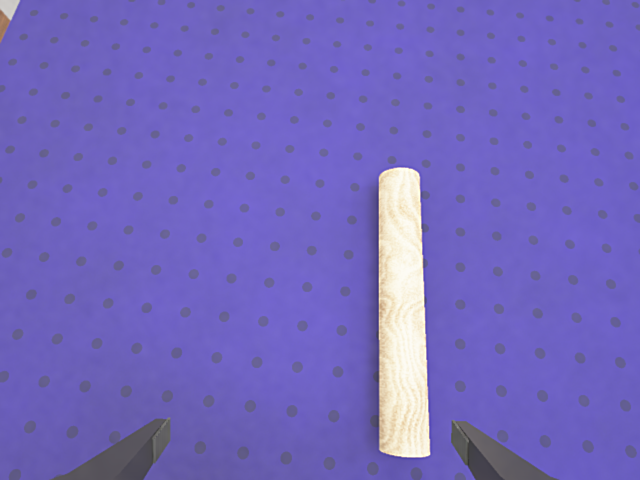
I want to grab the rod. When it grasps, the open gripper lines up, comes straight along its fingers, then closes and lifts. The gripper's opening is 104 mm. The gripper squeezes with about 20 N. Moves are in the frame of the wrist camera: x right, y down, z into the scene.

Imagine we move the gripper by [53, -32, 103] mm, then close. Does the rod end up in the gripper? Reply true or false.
true

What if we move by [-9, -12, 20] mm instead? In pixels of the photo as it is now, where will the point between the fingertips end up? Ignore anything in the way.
[291, 377]

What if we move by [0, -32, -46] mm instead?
[307, 389]

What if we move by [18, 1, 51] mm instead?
[350, 381]

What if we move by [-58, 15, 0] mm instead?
[155, 471]

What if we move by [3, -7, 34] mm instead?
[318, 379]

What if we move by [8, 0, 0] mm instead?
[332, 429]

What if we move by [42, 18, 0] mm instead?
[423, 477]

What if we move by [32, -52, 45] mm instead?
[378, 277]
